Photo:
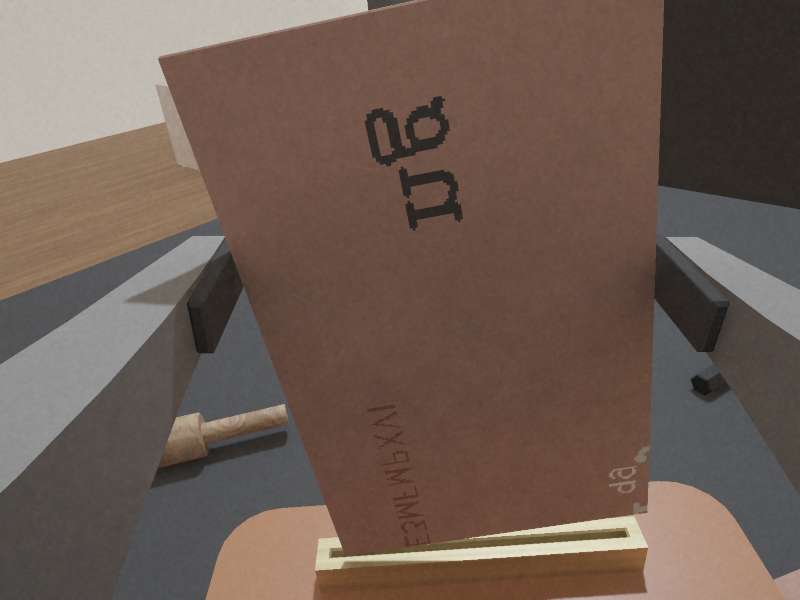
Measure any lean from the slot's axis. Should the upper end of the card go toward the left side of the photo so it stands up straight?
No

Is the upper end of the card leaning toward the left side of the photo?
Yes

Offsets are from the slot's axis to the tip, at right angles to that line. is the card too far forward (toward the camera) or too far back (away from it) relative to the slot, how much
too far forward, 1.0 mm

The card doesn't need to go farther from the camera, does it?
Yes, it does.

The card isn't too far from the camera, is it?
No, it isn't.

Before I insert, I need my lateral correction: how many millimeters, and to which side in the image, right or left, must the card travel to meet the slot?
2.7 mm, left

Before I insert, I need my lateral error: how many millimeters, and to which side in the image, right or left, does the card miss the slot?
2.7 mm, right

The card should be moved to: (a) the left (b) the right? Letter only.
a
